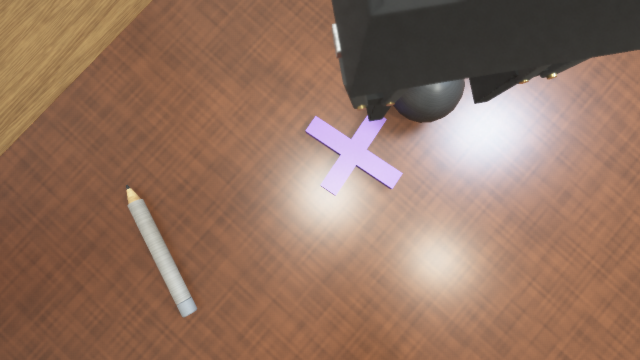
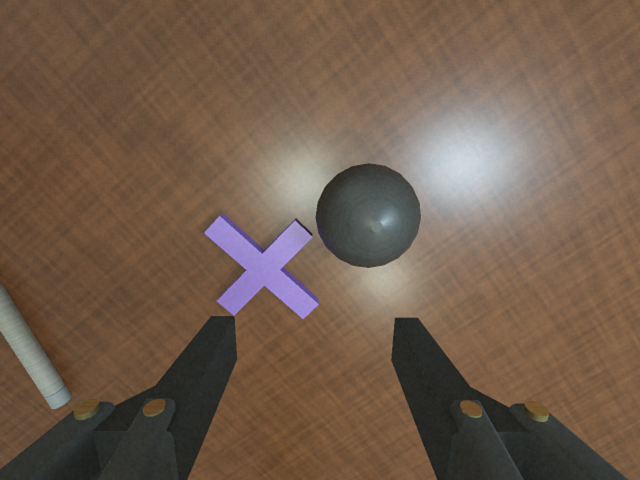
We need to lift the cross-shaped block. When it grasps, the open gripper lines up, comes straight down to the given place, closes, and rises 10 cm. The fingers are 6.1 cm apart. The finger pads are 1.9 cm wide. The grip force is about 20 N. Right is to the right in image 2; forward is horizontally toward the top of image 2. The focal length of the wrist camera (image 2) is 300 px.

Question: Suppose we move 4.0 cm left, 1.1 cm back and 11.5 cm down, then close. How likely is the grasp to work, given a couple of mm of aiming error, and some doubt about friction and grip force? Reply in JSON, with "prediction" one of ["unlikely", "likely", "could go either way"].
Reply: {"prediction": "likely"}

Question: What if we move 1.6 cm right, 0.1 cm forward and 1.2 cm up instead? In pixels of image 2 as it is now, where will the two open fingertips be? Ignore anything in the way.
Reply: (273, 355) and (447, 357)

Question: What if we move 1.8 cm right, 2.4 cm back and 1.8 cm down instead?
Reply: (287, 362) and (417, 363)

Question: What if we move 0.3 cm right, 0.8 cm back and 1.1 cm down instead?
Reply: (251, 341) and (393, 342)

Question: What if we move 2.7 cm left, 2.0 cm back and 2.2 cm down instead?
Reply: (193, 349) and (321, 350)

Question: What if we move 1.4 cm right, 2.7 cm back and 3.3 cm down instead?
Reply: (283, 348) and (401, 349)

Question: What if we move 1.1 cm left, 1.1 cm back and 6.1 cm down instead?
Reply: (245, 297) and (347, 298)

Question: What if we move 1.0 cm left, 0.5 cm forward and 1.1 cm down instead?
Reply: (217, 313) and (362, 314)

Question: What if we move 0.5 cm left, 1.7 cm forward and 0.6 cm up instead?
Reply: (215, 305) and (387, 307)
